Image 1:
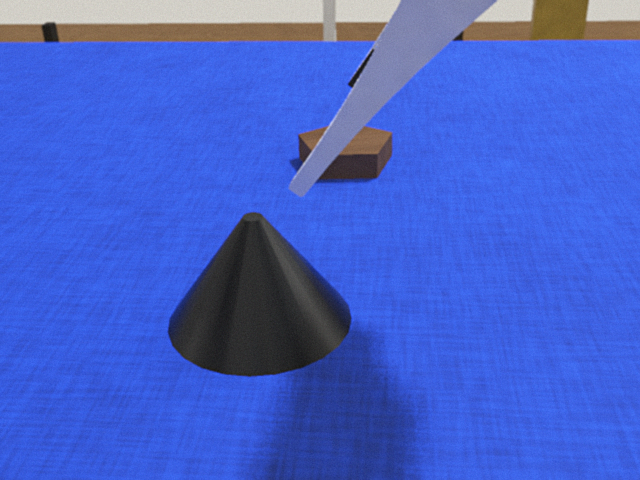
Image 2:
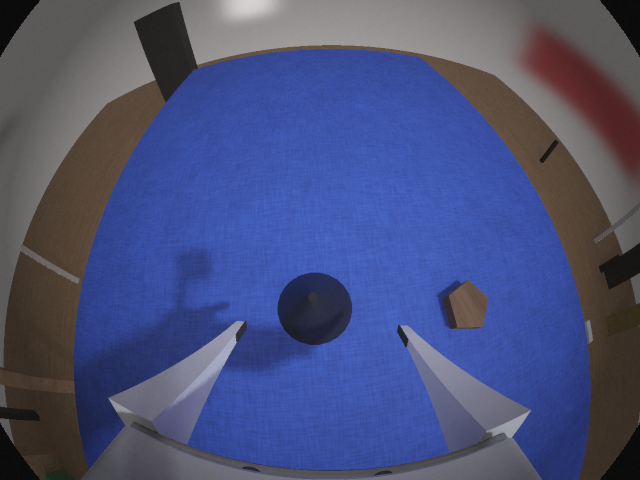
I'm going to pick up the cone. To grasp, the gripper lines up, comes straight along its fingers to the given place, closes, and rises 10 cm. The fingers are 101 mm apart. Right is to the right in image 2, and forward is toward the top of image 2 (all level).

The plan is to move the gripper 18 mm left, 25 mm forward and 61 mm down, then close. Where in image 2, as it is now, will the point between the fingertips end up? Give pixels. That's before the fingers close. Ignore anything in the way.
[302, 308]

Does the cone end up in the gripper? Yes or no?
No
